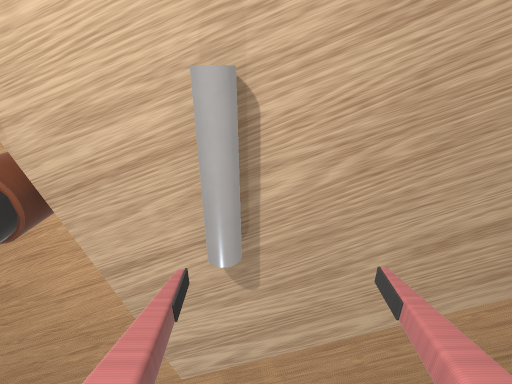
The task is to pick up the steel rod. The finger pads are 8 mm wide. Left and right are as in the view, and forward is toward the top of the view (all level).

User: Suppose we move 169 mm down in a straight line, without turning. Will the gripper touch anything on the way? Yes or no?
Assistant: Yes
